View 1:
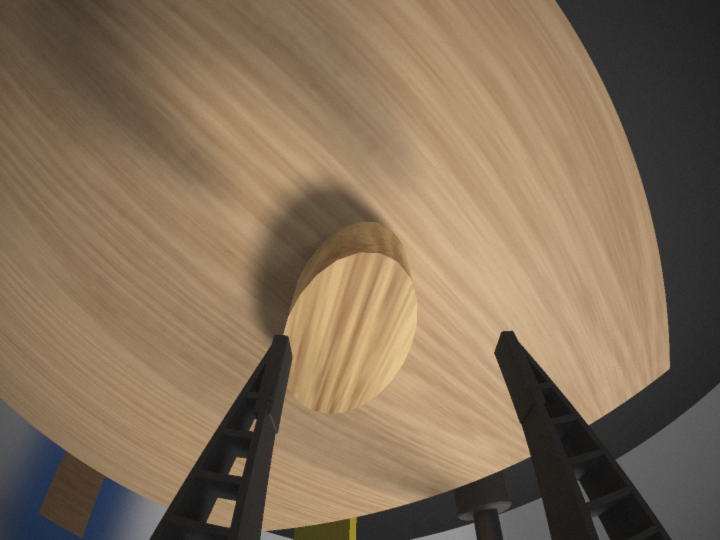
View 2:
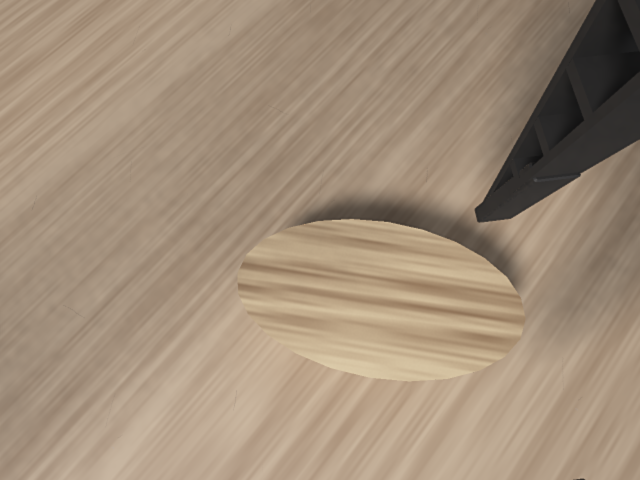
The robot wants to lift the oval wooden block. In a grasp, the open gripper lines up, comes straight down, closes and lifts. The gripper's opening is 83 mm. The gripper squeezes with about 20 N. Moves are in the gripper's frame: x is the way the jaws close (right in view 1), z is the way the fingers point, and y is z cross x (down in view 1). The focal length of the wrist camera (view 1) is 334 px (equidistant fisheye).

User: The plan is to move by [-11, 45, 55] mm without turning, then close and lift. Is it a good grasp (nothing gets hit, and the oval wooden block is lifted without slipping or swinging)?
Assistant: No.

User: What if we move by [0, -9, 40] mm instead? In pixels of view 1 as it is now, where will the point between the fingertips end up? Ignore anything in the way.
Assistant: [390, 272]

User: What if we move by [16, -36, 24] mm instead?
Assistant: [436, 234]

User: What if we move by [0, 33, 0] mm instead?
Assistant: [392, 396]

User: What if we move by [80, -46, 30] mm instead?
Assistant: [571, 212]

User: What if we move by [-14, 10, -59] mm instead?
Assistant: [362, 504]

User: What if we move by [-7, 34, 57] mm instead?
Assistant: [373, 319]
